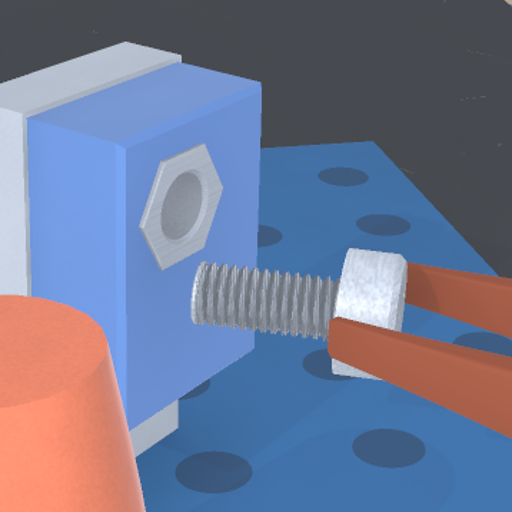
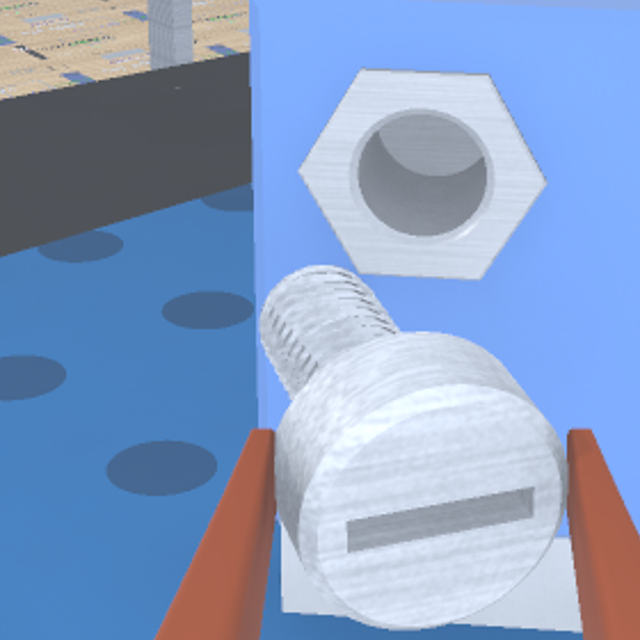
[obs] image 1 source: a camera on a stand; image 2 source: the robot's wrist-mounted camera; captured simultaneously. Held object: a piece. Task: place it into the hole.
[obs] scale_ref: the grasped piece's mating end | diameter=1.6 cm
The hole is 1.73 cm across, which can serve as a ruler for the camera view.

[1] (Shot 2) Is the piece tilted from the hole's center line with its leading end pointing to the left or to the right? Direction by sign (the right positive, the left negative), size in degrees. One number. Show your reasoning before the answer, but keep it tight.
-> Leading end at x=316, y=317
30 mm back along its center line: x=386, y=429
If it were straight, that would be at x=279, y=427
The difference has a component of 102.8 px to the right
At about 8.76 px/mm, that's 102.8 / 8.76 = 11.7 mm
Its rear end leans asin(11.7 / 30) = 23° that way, so its leading end points to the left
=> -23

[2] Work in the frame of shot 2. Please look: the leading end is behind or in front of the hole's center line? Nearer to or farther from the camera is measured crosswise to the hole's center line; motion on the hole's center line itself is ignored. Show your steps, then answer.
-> Shot 2: leading end at x=316, y=317, hole at x=421, y=179
Shot 1: leading end at x=197, y=292, hole at x=185, y=207
Let g be the gap along the axis, d the offset away from shot 2's camera, and s the offset to the right in shot 2
s ≈ -8.2 mm
In shot 2 it looks 20.6 mm out along the axis: 0.35 g + 0.93 d + 0.05 s = 20.6
In shot 1 it looks 8.9 mm out along the axis: 0.83 g + 0.13 d + 0.54 s = 8.9
Solving: g = 13.3 mm, d = 17.6 mm
=> Behind
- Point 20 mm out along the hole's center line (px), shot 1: x=251, y=226
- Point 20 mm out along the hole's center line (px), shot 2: x=408, y=235
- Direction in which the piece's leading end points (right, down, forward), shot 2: [-0.32, -0.44, 0.84]
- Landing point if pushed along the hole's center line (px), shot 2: x=329, y=276
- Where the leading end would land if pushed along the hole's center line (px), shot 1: x=154, y=277

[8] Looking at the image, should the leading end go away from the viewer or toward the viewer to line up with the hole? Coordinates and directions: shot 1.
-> Away

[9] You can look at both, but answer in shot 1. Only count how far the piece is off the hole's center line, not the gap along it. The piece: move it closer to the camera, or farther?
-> Farther

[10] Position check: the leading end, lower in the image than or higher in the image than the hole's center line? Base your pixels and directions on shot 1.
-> Lower

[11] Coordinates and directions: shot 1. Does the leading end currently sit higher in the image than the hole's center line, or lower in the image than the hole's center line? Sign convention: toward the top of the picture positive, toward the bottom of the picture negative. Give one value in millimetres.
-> -19.0
